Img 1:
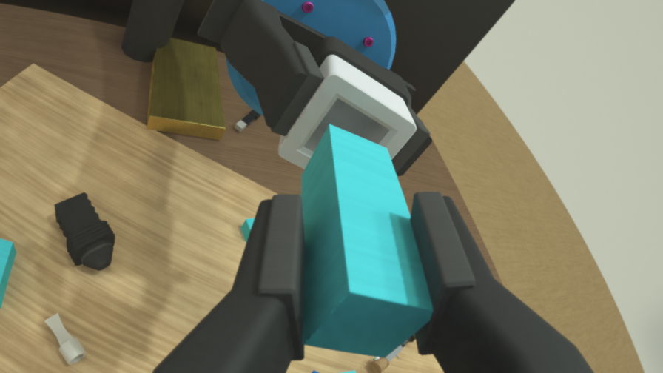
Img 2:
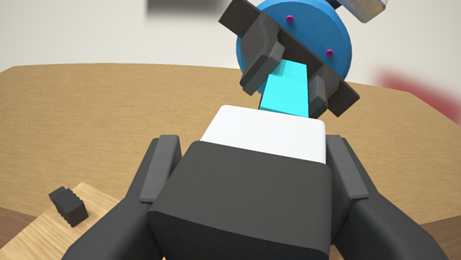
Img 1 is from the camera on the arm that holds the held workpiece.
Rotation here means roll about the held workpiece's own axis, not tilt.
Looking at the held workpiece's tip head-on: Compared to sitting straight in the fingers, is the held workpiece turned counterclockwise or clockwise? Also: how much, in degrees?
27° counterclockwise
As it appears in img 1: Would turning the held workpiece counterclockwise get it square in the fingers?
Yes
